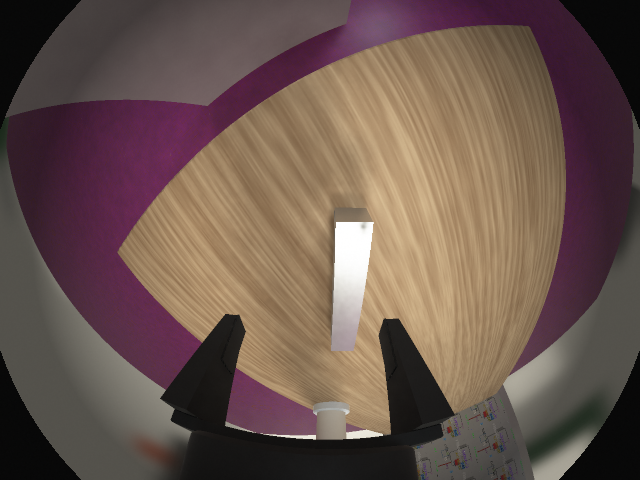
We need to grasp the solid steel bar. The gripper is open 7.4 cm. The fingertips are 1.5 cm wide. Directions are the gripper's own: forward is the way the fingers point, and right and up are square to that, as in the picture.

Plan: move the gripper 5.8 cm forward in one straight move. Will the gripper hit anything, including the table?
No
